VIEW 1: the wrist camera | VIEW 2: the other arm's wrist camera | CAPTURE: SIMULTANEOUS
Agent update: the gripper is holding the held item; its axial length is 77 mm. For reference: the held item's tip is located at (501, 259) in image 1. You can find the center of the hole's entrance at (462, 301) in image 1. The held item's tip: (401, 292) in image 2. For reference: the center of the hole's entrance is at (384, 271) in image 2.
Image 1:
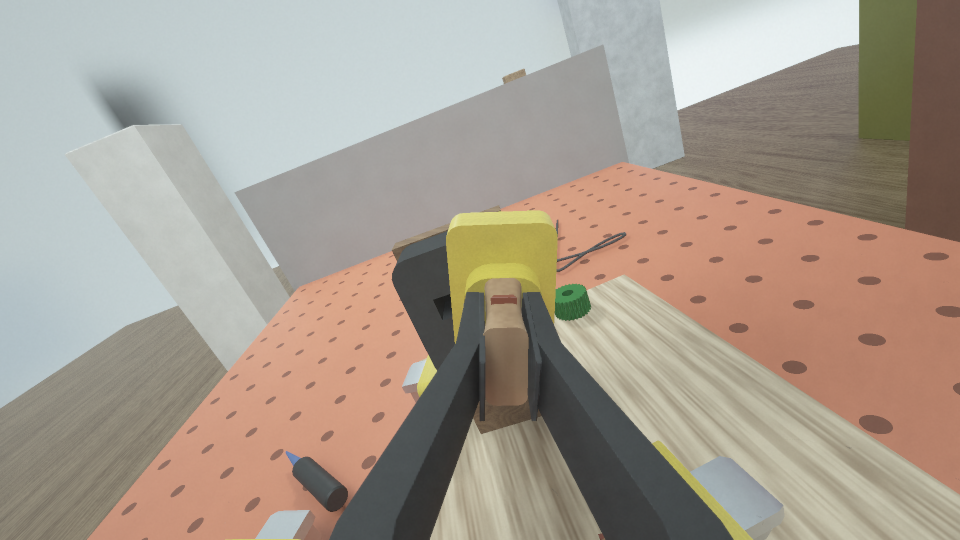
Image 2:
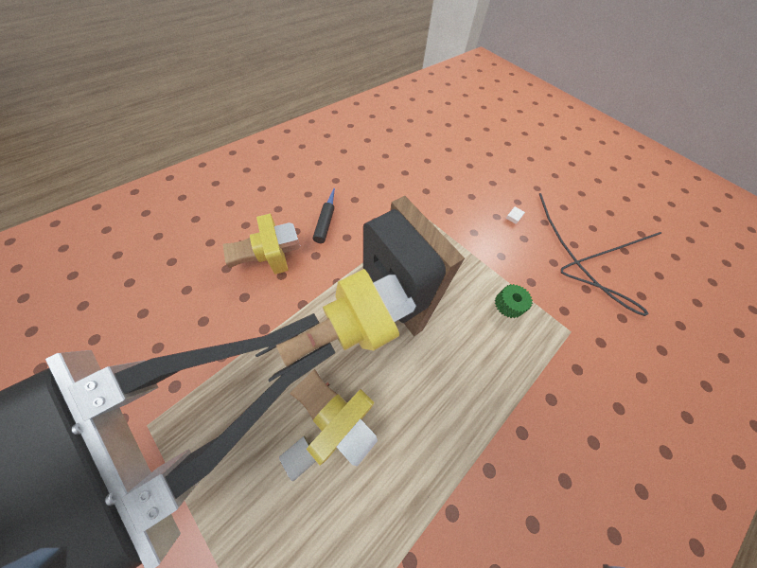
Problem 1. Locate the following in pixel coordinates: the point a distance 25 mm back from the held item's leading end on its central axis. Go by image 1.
(502, 284)
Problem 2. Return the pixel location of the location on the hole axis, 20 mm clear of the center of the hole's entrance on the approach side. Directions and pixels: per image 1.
(461, 322)
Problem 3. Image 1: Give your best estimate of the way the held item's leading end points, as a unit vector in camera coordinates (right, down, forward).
[0.03, -0.43, 0.90]
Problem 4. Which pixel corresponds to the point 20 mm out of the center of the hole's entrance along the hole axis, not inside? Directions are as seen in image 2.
(360, 285)
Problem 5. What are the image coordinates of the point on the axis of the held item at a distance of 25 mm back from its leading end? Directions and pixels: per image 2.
(366, 311)
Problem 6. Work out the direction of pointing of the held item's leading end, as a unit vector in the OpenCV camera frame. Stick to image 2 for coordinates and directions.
[0.87, -0.44, 0.25]
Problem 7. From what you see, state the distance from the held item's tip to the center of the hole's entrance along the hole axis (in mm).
6 mm
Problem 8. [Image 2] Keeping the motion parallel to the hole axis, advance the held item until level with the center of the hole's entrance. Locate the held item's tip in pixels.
(409, 288)
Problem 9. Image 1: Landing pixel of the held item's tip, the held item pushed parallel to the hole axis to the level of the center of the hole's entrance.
(500, 255)
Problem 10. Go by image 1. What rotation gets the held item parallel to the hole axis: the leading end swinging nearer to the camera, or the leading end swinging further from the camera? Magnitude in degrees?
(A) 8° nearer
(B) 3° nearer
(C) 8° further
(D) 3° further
D
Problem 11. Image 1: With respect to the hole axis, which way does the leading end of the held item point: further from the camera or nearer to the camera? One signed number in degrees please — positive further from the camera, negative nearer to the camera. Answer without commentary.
-3
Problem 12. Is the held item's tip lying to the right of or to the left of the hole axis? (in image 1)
Right
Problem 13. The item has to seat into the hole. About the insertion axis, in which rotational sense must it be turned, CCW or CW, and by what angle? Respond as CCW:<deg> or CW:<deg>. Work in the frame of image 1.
CCW:18
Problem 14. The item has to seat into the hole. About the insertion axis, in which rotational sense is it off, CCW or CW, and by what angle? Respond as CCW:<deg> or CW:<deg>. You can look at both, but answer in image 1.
CW:18
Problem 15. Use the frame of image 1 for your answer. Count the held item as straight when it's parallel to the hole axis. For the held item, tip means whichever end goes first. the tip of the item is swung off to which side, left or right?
right
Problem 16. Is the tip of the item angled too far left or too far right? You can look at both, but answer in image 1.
Too far right
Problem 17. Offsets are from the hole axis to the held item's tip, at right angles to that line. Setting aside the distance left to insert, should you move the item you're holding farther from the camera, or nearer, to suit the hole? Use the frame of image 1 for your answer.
Farther
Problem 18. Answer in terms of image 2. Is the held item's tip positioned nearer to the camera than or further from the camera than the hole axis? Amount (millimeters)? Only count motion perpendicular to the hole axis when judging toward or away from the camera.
Nearer, 25 mm
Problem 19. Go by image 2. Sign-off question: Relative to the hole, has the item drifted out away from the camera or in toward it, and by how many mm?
In toward the camera, 25 mm
